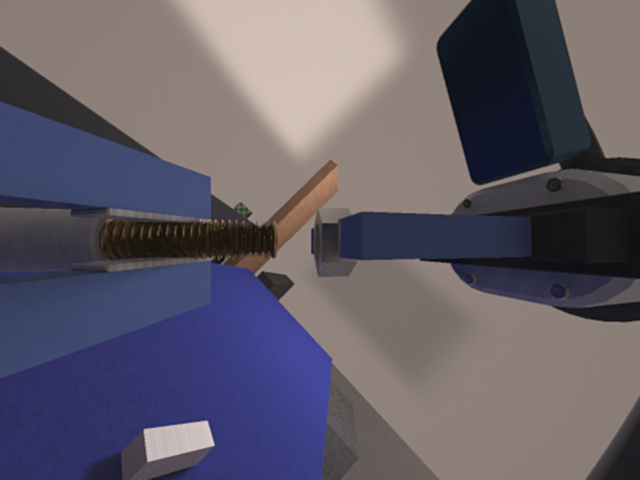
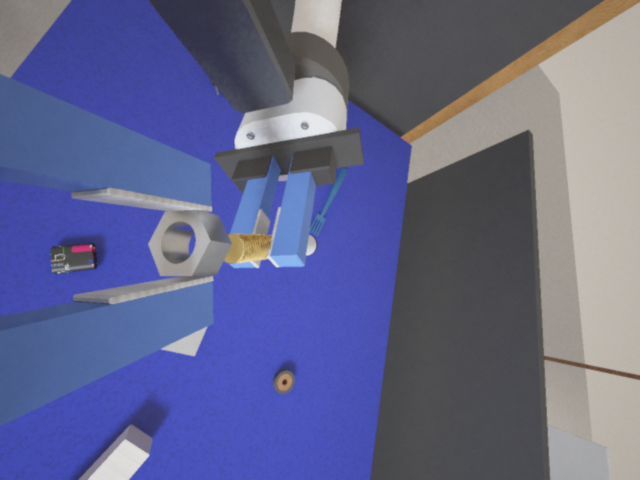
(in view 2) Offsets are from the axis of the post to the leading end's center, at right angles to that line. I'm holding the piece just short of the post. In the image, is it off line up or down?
up
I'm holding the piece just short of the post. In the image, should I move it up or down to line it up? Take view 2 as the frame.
down
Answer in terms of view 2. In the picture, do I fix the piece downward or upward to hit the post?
Fix it downward in the picture.
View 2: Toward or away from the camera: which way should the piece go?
Toward the camera
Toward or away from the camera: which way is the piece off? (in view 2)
Away from the camera
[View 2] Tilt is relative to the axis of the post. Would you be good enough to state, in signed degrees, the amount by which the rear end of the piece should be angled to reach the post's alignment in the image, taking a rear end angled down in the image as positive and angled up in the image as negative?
+7°
